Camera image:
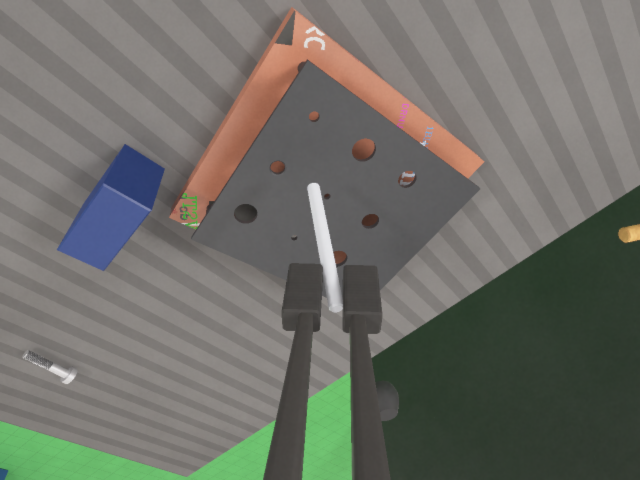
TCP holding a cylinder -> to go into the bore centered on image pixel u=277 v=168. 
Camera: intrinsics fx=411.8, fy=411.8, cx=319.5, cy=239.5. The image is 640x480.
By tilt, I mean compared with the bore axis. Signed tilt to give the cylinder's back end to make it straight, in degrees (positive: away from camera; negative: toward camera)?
-12°
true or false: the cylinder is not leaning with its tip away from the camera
true
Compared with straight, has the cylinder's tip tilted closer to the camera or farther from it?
Closer to the camera.
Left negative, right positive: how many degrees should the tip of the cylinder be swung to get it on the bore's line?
-3°
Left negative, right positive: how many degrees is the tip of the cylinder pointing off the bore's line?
3°
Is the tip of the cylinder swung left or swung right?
It's swung right.
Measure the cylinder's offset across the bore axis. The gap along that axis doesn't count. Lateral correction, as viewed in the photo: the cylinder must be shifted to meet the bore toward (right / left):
Left
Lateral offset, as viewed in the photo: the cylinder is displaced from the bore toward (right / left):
Right
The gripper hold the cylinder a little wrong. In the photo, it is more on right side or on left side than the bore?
Right side
